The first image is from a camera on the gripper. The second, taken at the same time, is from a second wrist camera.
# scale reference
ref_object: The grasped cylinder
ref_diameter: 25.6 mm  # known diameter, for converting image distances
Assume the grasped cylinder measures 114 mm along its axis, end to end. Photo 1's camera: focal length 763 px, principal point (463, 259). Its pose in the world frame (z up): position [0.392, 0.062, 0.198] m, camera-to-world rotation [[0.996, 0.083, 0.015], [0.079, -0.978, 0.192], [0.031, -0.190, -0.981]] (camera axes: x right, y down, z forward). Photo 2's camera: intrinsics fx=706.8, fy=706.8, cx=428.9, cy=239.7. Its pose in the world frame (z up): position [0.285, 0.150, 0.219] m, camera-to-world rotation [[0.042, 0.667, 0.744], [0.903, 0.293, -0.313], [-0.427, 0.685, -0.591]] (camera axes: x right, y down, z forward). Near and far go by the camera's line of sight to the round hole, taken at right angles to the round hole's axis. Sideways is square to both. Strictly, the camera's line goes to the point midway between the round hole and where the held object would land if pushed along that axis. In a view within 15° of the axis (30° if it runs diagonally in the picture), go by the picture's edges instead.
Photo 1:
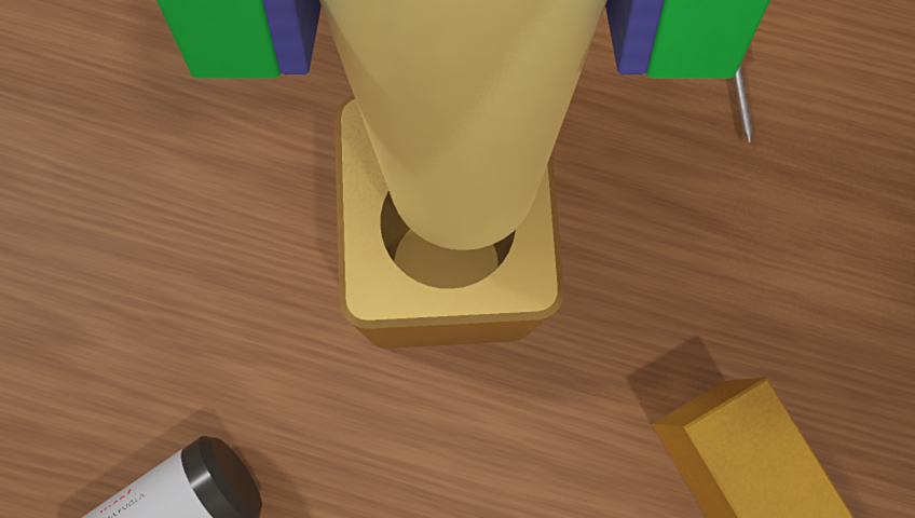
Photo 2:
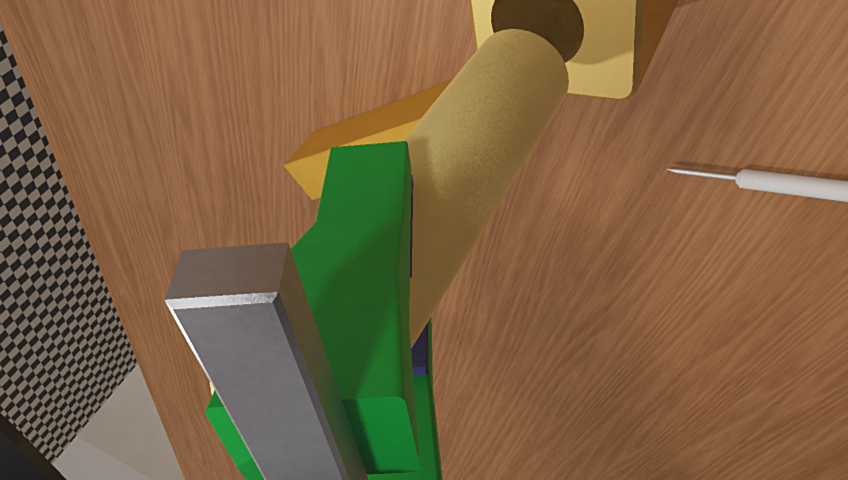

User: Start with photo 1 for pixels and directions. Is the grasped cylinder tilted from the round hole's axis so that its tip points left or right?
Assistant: right

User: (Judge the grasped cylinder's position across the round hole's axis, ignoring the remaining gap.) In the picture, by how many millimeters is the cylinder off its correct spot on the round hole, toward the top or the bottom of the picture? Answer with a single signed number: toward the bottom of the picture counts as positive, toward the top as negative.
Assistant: -3 mm

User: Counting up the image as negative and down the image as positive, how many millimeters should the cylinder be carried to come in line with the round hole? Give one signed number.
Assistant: +3 mm

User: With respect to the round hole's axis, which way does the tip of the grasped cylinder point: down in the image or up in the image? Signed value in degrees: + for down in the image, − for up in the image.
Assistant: -1
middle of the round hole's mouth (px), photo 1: (448, 221)
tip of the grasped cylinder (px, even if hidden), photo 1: (463, 180)
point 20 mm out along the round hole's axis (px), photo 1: (449, 193)
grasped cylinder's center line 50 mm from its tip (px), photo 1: (463, 55)
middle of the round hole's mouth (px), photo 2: (536, 25)
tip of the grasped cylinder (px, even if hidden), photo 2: (523, 70)
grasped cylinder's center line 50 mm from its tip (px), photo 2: (439, 189)
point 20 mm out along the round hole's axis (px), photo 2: (510, 65)
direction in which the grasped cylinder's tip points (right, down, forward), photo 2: [0.45, -0.66, 0.61]
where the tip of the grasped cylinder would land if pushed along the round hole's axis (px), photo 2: (546, 35)
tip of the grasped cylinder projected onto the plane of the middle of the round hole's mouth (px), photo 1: (460, 206)
